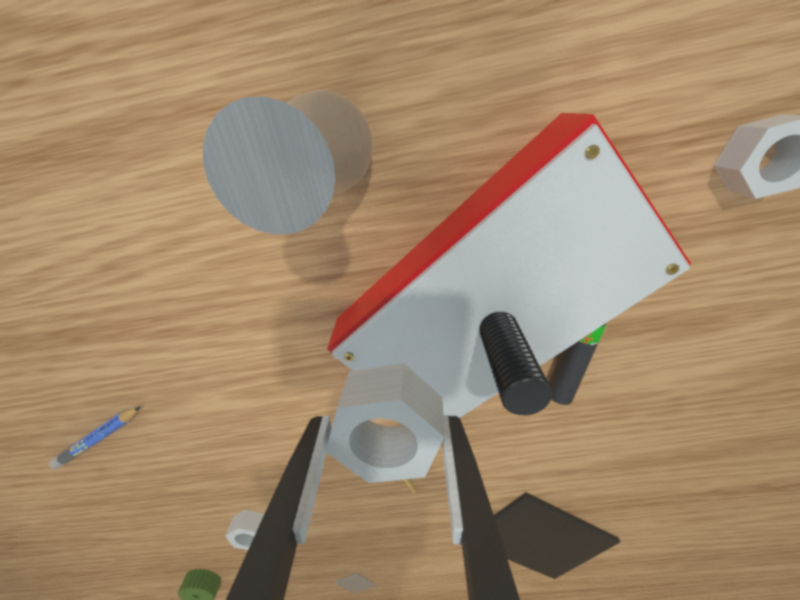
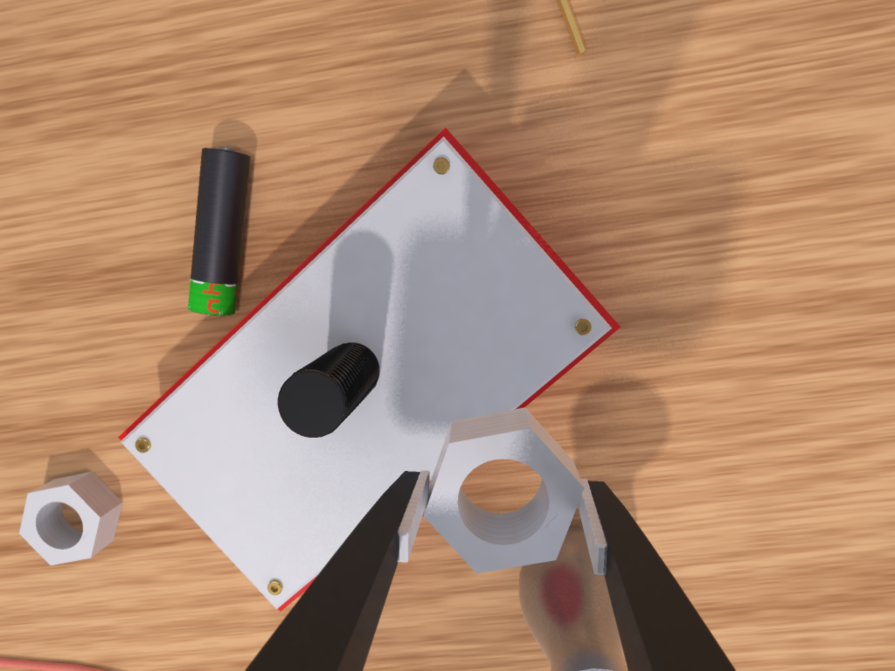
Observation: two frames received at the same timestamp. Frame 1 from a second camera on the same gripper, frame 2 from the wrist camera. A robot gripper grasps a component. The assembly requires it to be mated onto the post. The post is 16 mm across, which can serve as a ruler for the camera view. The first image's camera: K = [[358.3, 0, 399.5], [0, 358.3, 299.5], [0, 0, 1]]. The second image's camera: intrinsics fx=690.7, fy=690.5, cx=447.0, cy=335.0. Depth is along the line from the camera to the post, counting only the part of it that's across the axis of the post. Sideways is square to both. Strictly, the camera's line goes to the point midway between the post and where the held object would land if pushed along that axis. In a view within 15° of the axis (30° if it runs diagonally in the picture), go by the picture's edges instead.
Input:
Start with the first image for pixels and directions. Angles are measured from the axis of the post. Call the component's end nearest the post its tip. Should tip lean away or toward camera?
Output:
toward
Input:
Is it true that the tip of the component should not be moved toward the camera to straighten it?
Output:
No
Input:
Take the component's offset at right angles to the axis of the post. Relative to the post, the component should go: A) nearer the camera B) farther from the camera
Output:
B
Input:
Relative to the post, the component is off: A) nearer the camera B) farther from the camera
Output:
A
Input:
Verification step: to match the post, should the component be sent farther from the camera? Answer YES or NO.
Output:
YES
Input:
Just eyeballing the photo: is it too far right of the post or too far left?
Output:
It's too far left.
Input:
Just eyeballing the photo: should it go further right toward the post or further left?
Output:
It should go further right.
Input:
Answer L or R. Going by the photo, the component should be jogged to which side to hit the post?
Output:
R
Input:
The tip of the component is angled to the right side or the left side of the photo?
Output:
It is angled to the right side.
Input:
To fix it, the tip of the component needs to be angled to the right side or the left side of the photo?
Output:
It needs to be angled to the left side.
